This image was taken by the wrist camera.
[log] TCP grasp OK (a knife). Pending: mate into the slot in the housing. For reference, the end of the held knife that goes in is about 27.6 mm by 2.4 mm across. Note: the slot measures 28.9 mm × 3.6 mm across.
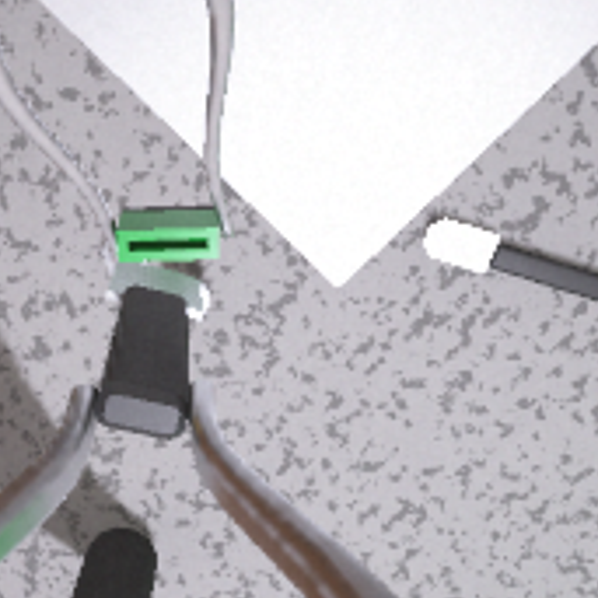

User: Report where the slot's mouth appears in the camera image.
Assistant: [168, 245]

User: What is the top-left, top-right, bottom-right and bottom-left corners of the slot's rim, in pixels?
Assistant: [127, 241], [207, 238], [208, 248], [128, 251]

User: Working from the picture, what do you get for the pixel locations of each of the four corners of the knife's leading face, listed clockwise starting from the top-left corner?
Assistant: [140, 263], [178, 271], [177, 275], [139, 266]

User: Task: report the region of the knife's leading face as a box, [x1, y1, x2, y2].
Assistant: [139, 263, 178, 275]

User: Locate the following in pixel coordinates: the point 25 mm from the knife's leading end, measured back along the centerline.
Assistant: [156, 286]

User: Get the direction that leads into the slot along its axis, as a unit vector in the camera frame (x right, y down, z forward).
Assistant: [-0.02, -0.37, 0.93]

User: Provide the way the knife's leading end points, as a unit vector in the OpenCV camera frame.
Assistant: [-0.03, -0.29, 0.96]

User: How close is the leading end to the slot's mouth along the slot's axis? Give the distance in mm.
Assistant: Hard to tell at this size: about 18 to 52 mm. A closer look would help.

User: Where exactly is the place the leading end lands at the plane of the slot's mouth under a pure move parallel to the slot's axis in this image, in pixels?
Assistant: [161, 245]

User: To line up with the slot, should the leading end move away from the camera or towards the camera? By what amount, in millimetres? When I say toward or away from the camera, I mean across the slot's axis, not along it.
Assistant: 0 mm

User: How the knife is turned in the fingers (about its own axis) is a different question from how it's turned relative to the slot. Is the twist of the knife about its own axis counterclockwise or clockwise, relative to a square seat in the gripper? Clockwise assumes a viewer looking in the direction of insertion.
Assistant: clockwise

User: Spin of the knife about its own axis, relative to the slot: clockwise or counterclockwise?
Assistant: clockwise

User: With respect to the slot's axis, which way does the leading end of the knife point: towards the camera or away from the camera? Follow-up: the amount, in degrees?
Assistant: 4.6° away

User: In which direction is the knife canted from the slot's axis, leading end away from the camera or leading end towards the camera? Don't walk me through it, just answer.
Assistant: away
